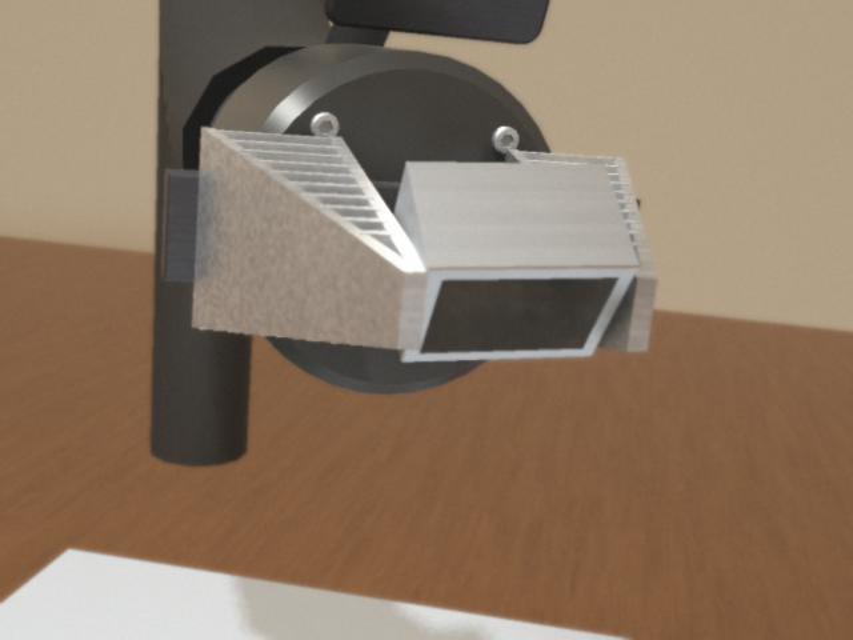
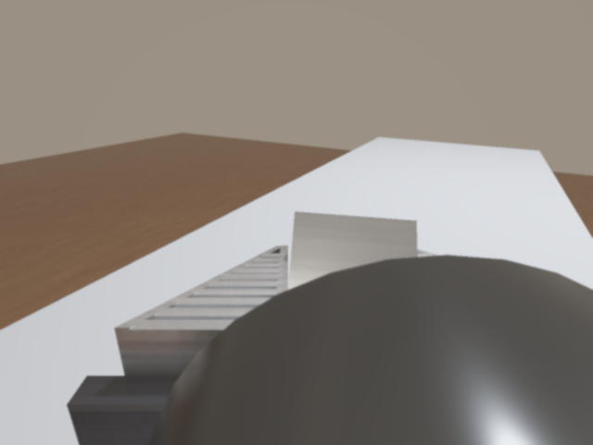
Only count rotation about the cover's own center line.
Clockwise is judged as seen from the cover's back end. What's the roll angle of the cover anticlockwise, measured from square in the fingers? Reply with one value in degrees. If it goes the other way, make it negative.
-5
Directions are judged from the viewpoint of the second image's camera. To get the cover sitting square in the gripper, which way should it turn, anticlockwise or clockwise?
anticlockwise
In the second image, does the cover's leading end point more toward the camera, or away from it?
away
